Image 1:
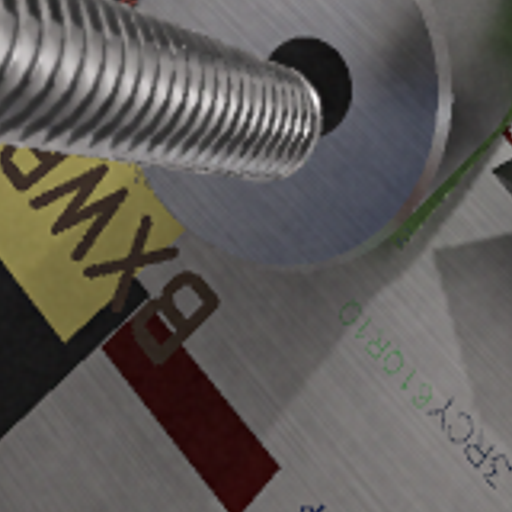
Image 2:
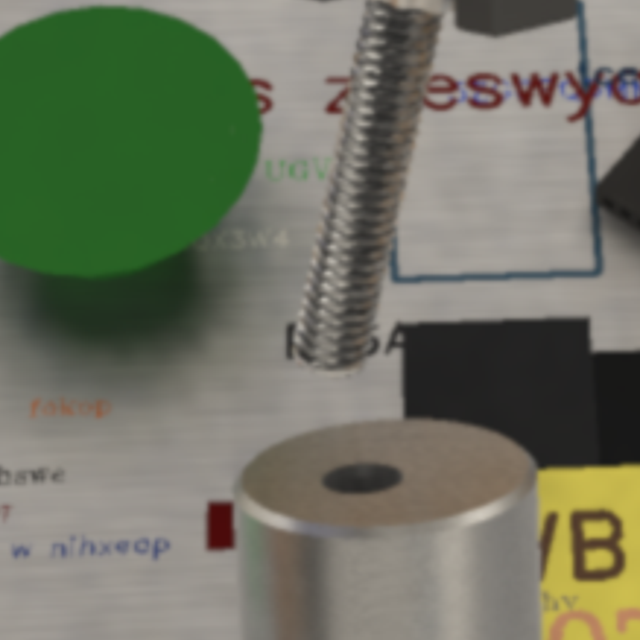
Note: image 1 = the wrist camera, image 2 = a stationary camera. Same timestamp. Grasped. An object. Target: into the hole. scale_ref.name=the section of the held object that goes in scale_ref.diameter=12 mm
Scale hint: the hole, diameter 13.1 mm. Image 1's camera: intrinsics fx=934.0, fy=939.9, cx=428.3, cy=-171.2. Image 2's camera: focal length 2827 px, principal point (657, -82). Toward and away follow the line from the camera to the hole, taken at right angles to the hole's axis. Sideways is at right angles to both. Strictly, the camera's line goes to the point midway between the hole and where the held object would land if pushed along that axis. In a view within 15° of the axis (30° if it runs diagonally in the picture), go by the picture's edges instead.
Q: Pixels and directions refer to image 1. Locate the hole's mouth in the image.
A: (305, 87)

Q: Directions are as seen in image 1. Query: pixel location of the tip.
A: (274, 124)

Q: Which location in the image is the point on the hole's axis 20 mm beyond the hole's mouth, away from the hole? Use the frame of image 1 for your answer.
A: (231, 119)

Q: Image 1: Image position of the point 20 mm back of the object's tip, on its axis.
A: (173, 97)

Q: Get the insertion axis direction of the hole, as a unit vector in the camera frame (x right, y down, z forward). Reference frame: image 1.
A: [0.29, 0.09, 0.95]

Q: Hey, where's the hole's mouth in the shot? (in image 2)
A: (362, 478)

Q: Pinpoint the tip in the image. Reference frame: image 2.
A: (328, 358)

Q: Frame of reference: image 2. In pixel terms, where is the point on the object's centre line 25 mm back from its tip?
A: (359, 219)

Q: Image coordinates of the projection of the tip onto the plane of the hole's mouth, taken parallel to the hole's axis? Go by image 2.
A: (334, 489)

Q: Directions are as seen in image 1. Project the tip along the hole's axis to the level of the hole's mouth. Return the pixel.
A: (348, 88)

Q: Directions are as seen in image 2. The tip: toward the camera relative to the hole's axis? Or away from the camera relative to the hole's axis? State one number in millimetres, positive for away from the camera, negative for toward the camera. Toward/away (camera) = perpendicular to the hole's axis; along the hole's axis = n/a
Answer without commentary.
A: -4

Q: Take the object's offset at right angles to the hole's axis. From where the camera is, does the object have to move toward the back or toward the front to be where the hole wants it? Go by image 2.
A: back

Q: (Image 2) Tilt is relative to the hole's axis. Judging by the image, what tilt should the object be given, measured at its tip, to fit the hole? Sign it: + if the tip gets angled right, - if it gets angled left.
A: 12.7°

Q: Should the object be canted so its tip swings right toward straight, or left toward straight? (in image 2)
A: Right

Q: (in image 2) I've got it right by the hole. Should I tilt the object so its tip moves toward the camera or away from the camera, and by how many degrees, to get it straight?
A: Tip toward the camera, 13.0°

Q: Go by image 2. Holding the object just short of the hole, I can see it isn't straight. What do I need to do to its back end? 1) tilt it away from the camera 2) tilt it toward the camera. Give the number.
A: 1

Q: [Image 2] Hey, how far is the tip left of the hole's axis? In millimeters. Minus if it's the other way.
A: +4

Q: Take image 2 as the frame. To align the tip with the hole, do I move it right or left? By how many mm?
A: 4 mm right
